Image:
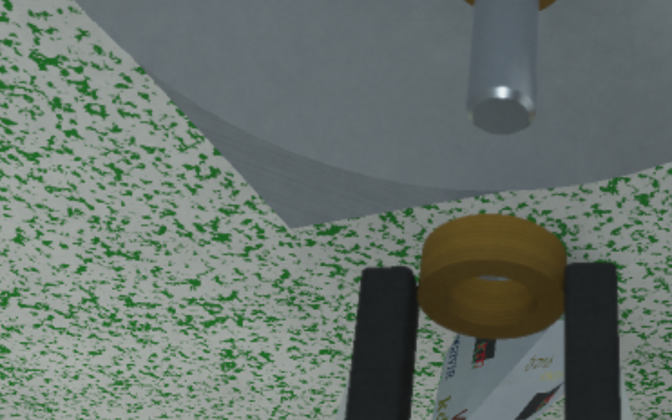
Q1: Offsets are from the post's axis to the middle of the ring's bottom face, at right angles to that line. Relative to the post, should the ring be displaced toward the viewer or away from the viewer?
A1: Toward the viewer

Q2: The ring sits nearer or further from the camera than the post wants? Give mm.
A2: Further, 4.8 mm.

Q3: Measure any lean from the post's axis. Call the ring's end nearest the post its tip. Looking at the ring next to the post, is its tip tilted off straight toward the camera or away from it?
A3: Its tip is tilted off away from the camera.
